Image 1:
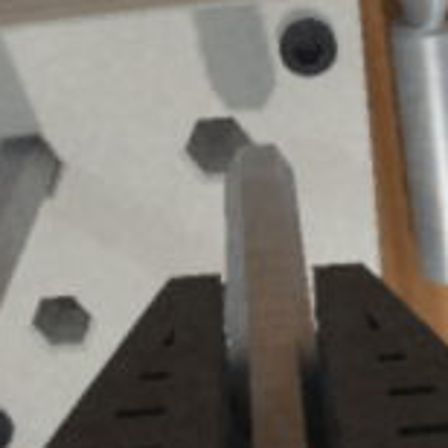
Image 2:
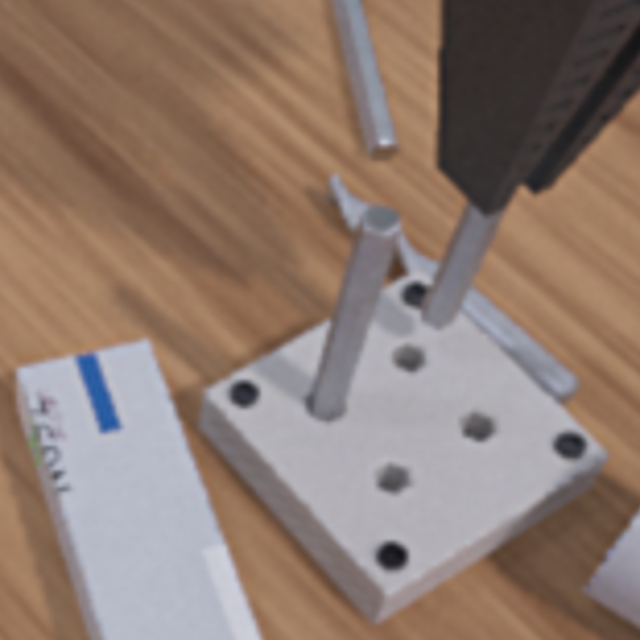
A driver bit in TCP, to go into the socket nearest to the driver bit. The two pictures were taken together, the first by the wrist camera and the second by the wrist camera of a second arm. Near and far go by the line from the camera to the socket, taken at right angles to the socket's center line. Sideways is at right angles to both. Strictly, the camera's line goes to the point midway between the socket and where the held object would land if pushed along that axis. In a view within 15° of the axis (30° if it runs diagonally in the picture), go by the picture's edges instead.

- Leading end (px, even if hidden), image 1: (258, 170)
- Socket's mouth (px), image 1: (218, 148)
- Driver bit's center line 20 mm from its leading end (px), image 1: (265, 266)
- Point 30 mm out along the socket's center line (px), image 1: (194, 290)
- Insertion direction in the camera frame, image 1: [0.00, -0.53, 0.85]
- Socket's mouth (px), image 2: (409, 355)
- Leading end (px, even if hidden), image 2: (435, 318)
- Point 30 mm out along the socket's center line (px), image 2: (448, 251)
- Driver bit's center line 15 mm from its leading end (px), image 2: (460, 263)
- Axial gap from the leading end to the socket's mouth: 7.8 mm
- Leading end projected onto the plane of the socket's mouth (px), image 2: (426, 343)
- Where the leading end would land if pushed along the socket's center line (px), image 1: (261, 139)
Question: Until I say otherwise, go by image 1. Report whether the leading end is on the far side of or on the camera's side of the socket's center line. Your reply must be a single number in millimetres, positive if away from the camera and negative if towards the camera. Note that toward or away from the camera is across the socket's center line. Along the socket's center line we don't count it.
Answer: -1.7
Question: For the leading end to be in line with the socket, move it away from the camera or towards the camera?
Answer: Away
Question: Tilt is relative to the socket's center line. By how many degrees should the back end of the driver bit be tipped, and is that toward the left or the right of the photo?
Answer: 4°, toward the left.
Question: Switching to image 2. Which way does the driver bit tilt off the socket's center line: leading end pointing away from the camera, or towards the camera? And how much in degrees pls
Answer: 3° towards
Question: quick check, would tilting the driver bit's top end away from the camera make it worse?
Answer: yes
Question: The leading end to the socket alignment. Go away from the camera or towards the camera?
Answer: Towards
